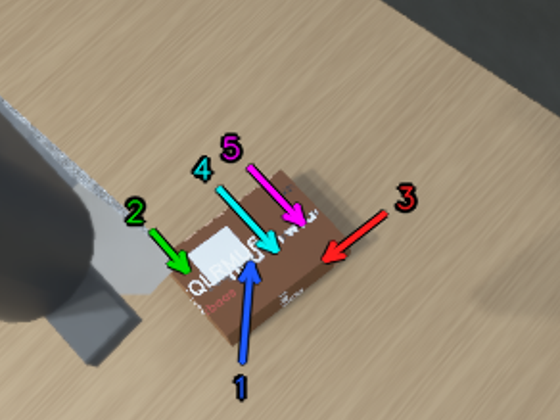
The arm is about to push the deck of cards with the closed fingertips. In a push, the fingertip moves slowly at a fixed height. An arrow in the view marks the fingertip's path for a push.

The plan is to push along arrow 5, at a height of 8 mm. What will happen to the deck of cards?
It slides, and turns clockwise by about 30° (seen from above).
